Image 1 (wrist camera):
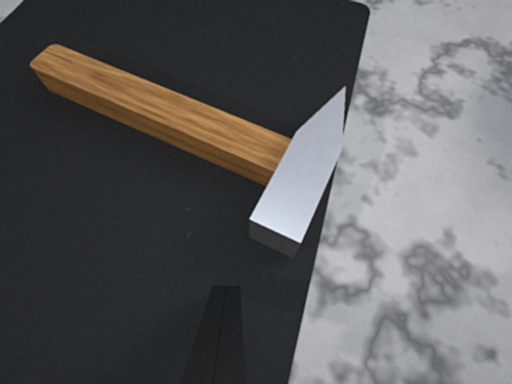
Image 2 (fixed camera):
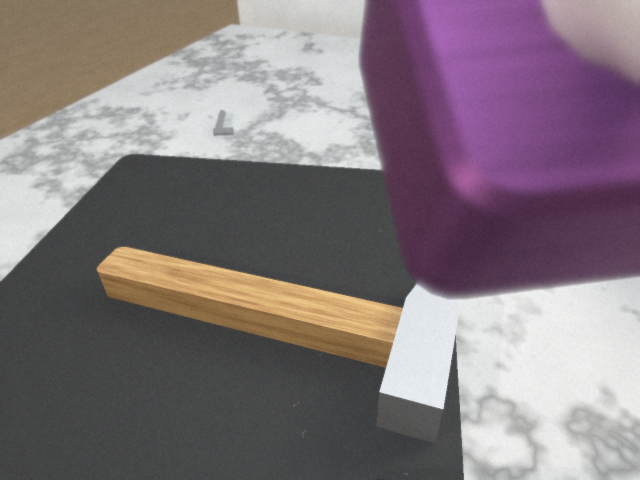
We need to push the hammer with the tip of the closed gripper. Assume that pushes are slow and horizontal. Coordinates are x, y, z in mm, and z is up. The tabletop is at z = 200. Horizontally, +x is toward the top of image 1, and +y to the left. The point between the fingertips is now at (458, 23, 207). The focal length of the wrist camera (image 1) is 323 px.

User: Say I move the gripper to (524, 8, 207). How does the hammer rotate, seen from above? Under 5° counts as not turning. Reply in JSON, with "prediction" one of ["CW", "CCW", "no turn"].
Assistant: {"prediction": "CW"}

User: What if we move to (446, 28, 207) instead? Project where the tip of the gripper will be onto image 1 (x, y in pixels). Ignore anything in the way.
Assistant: (213, 319)
